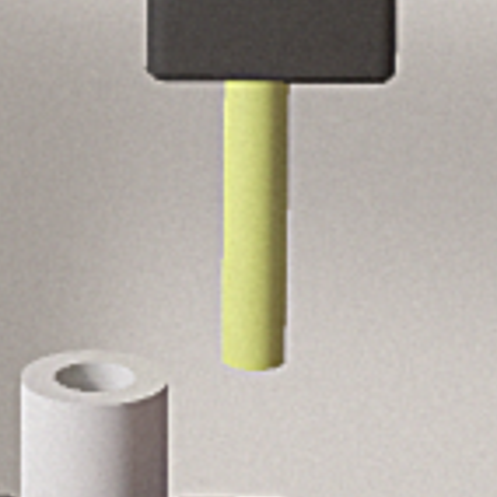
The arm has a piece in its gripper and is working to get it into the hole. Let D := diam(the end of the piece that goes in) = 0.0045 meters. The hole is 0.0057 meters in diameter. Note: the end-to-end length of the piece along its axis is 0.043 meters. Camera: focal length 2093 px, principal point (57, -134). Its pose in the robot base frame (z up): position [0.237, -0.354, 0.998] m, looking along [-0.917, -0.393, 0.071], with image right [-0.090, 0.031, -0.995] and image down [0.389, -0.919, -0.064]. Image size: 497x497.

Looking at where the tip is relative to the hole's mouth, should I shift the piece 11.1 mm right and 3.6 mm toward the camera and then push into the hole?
Not yet. That move goes the wrong way. Shift the piece 11.1 mm left and 3.6 mm toward the camera. Then push it straight in.

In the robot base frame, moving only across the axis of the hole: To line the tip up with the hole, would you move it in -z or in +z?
+z

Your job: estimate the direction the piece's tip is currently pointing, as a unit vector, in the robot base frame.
[0.27, -0.96, -0.05]

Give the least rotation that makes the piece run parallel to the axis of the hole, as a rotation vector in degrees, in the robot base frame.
[0, 0, 0]

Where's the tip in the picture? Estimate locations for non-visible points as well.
(253, 359)

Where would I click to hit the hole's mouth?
(94, 376)

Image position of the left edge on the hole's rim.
(53, 375)

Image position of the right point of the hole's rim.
(135, 377)

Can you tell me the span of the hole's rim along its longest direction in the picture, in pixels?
81

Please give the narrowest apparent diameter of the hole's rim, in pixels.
30

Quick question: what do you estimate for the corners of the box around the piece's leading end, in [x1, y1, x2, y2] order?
[222, 348, 285, 370]

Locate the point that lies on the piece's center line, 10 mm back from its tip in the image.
(255, 221)

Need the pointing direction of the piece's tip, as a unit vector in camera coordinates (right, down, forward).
[0.00, 0.99, 0.13]

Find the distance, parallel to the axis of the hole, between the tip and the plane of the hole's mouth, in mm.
0.2 mm

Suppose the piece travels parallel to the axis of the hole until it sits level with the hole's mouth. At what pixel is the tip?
(253, 361)

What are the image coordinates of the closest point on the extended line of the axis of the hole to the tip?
(94, 374)
